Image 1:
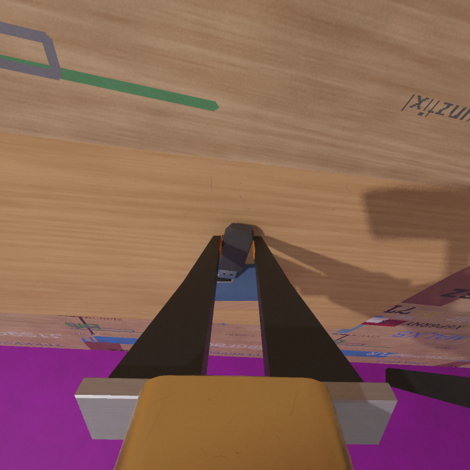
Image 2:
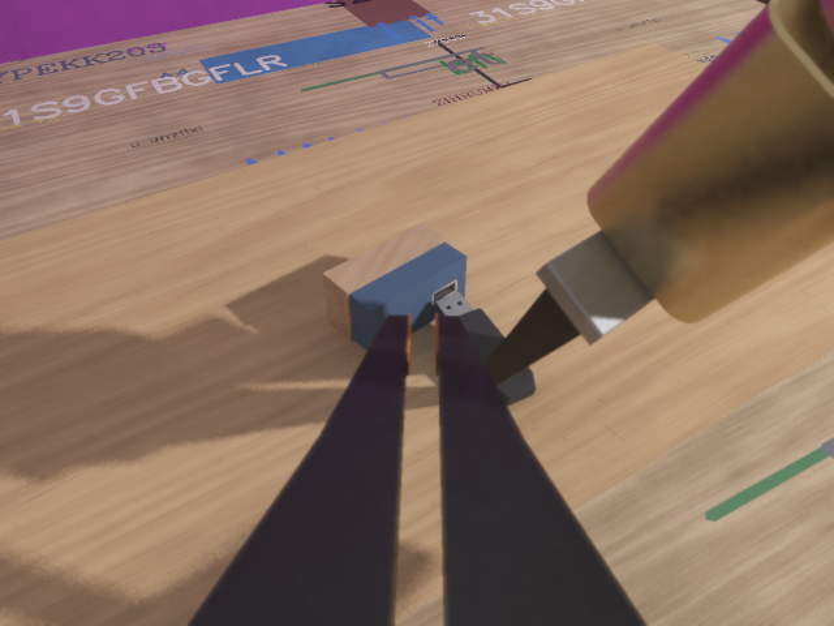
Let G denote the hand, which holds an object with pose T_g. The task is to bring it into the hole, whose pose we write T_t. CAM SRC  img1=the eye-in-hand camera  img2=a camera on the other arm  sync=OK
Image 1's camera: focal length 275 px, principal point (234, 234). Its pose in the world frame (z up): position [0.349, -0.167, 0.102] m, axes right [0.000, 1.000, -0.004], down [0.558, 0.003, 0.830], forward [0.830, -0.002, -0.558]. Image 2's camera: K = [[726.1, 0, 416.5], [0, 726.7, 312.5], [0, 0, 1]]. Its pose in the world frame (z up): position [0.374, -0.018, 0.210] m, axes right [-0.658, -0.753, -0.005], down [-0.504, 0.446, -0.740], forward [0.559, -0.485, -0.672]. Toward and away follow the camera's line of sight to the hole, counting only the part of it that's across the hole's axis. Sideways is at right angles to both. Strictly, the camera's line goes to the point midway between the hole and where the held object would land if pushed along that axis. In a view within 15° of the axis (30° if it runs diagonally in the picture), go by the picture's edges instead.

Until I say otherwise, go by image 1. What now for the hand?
Tilt the object's rear end 12° left and 7° toward the camera, pivoting on its tip. Move the object 2 mm left. Then push it straight in.
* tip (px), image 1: (226, 276)
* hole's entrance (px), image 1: (223, 278)
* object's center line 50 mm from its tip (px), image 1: (240, 231)
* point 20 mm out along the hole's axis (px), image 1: (222, 266)
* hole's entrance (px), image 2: (444, 292)
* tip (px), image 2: (446, 299)
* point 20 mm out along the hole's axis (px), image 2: (478, 317)
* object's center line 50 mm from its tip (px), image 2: (515, 389)
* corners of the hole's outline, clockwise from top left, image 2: (433, 294), (455, 281), (455, 290), (433, 303)
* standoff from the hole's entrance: 4 mm
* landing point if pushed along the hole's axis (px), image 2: (440, 295)
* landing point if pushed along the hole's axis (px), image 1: (226, 278)

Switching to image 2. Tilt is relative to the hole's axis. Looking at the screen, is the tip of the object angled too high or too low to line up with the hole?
Too high

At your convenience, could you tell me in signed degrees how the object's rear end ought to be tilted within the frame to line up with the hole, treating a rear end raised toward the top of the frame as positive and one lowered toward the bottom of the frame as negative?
+14°
